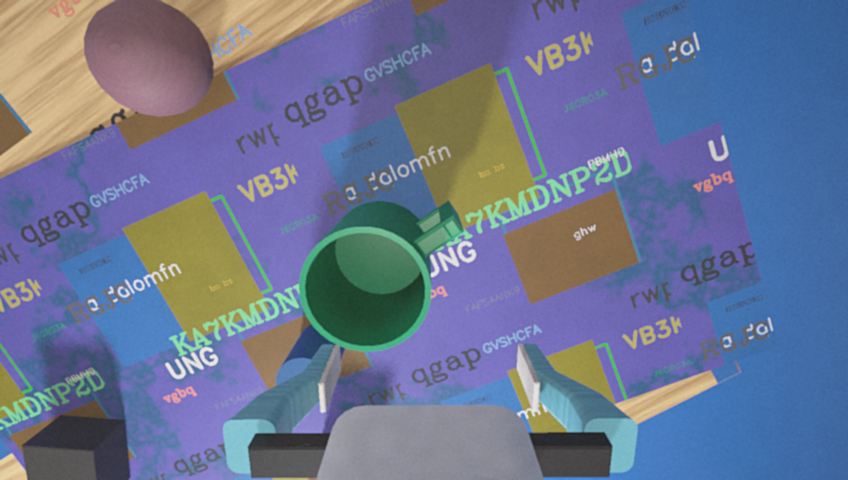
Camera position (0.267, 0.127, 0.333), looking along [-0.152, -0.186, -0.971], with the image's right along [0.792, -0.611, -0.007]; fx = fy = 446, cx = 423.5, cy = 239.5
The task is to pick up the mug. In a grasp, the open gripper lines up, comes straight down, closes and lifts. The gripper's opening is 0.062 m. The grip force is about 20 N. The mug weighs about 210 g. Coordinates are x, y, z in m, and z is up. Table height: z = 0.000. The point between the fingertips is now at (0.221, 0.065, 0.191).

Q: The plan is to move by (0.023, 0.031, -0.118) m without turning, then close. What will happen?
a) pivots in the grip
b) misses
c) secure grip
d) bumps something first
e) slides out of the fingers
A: b
